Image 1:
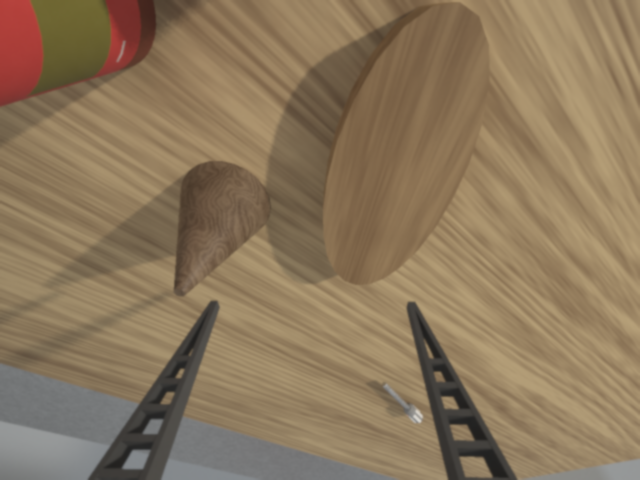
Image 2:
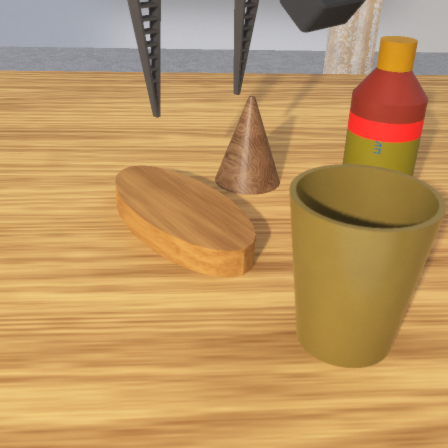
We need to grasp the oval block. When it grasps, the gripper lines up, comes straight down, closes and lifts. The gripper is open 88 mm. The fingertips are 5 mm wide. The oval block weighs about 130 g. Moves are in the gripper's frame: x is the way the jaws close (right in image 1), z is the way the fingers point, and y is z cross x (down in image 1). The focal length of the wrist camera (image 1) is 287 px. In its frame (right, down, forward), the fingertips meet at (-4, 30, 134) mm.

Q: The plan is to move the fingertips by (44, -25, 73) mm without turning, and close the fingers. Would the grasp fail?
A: No.

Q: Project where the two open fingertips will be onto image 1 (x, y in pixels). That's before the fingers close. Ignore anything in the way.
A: (315, 182) and (461, 181)

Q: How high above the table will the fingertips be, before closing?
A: 14 mm

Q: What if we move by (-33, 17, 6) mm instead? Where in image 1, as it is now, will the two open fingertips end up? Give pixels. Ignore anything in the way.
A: (167, 315) and (334, 316)

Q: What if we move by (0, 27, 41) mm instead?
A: (248, 279) and (385, 279)

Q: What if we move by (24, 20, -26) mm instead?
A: (266, 380) and (467, 383)

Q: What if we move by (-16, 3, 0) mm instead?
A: (188, 307) and (372, 308)

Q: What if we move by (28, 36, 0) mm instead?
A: (286, 345) and (449, 347)
